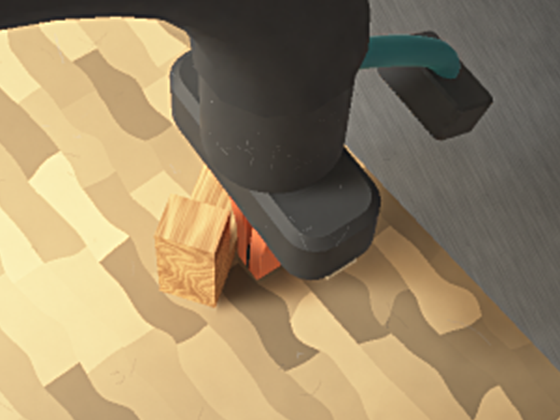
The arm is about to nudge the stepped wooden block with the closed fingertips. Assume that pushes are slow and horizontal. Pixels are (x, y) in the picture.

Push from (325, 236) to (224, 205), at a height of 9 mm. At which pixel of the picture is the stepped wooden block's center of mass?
(203, 235)

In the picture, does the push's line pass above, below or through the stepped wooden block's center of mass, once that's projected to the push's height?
Above it

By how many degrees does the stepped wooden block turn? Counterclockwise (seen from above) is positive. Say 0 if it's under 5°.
33
